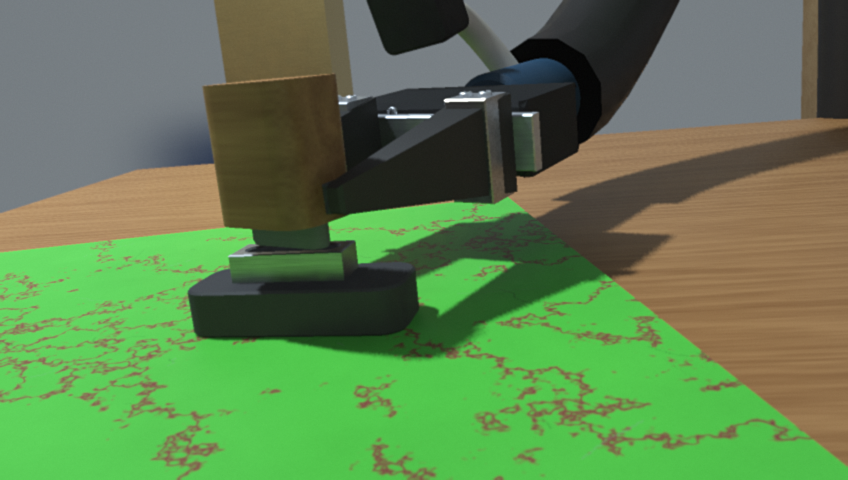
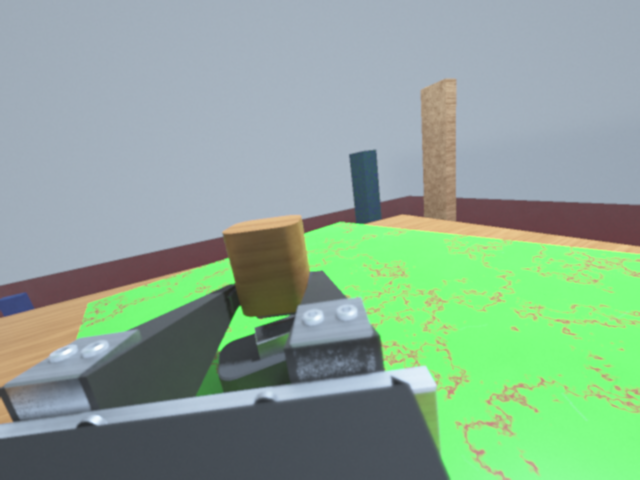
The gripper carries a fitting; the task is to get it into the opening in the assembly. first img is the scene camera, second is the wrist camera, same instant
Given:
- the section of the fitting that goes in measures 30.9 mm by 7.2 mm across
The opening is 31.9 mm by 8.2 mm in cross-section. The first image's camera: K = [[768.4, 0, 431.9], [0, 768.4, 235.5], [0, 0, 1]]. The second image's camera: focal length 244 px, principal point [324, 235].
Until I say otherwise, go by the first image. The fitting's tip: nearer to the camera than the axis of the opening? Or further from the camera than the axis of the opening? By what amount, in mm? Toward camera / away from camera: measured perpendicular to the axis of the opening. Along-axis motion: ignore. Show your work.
The first image: bottom at [291, 244], opening at [292, 247]
The second image: bottom at [282, 312], opening at [291, 322]
Let g be the gap along the axis, d the offset away from the first image's camera, and s the offset to the right in the first image
s ≈ -0.2 mm
In the first image it looks 1.0 mm out along the axis: 0.97 g + 0.22 d = 1.0
In the second image it looks 6.4 mm out along the axis: 0.84 g - 0.46 d - 0.28 s = 6.4
Solving: g = 2.9 mm, d = -8.4 mm
Answer: 8.4 mm nearer
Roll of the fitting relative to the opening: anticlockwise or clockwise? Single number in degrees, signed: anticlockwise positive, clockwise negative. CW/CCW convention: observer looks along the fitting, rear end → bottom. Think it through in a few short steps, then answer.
Across its bottom, its midline runs from [259, 242] to [325, 247]
Matched to the opening, that would run from [250, 246] to [334, 242]
So it's rolled about 21° clockwise
Answer: -21
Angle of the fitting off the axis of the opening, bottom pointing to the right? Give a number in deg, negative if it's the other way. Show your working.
Bottom at [291, 244]
50 mm back along its center line: [270, 86]
If it were straight, that would be at [270, 86]
The difference has a component of 0.0 px to the right
At about 3.32 px/mm, that's 0.0 / 3.32 = 0.0 mm
Its rear end leans asin(0.0 / 50) = 0° that way
Answer: 0
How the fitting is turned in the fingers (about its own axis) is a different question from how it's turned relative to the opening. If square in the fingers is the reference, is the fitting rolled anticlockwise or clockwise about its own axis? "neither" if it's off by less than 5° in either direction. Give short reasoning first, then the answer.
Across its bottom, its midline runs from [259, 242] to [325, 247]
Square in the fingers, that would run from [259, 242] to [325, 247]
So it's rolled about 0°
Answer: neither
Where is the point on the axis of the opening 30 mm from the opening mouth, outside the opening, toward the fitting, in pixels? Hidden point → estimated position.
[280, 157]
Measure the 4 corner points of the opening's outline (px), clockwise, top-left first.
[243, 252], [253, 246], [341, 242], [333, 249]
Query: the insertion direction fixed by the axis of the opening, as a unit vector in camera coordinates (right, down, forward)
[0.09, 0.97, 0.23]
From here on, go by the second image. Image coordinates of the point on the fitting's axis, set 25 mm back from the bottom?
[273, 272]
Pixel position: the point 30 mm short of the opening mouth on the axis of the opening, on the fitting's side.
[281, 271]
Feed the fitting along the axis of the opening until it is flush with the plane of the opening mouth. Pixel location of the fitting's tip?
[283, 317]
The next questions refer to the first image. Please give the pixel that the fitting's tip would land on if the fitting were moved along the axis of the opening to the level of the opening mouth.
[292, 253]
